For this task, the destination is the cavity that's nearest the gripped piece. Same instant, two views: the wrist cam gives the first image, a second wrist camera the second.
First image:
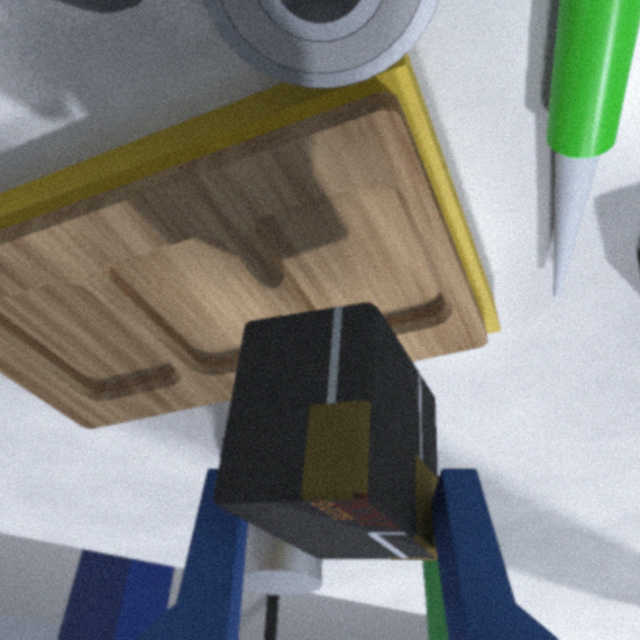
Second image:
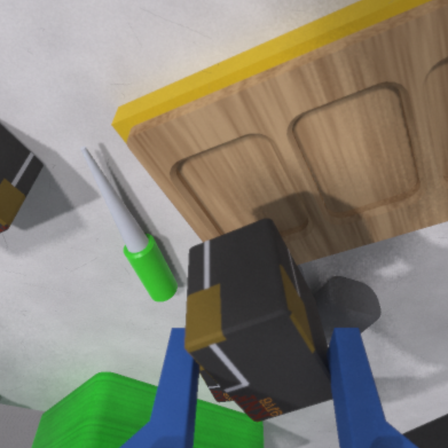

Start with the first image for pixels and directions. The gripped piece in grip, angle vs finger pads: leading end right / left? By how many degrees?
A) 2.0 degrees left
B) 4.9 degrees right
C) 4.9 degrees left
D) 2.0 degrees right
B
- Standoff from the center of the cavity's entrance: 29.6 mm
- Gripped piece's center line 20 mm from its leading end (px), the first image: x=341, y=453
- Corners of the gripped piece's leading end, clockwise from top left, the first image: x=246, y=321, x=372, y=300, x=433, y=396, x=329, y=406
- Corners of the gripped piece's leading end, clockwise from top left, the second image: x=189, y=247, x=268, y=217, x=313, y=300, x=246, y=324
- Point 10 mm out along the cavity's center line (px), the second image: x=247, y=221
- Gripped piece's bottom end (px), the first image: x=347, y=362
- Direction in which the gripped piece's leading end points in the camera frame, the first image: [0.09, -0.81, 0.59]
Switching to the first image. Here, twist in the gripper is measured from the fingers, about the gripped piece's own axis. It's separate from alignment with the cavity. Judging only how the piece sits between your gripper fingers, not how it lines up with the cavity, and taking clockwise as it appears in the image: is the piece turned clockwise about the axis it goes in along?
No
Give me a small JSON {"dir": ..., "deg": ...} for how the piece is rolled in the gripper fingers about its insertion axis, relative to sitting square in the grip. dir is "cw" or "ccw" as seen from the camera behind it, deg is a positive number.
{"dir": "ccw", "deg": 23.7}
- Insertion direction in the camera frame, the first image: [0.03, -0.74, 0.67]
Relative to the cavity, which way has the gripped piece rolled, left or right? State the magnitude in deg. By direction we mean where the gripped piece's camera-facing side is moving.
0.5 degrees right
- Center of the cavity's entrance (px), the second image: x=246, y=202
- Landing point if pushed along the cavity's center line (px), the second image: x=252, y=212
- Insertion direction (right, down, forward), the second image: [-0.03, -0.66, 0.75]
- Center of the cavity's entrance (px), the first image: x=355, y=276
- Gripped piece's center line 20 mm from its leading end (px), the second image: x=262, y=327
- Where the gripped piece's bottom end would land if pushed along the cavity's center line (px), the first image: x=347, y=261
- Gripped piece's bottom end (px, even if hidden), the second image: x=256, y=275
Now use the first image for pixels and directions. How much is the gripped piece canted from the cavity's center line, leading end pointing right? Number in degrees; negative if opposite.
3.6
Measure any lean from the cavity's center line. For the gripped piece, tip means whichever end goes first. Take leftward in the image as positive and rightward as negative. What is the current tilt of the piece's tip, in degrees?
-3.6°
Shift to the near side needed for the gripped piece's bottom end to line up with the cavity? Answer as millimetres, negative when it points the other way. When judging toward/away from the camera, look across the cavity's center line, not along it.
-5.6
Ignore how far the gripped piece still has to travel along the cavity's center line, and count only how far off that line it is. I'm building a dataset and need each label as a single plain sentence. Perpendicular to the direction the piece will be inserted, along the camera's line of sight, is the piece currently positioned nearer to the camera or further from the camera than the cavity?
It is positioned nearer to the camera.
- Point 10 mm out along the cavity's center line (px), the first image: x=356, y=307
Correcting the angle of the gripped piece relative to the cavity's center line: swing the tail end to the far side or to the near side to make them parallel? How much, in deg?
6.2 degrees to the near side
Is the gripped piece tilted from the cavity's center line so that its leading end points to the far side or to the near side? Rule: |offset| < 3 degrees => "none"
Near side
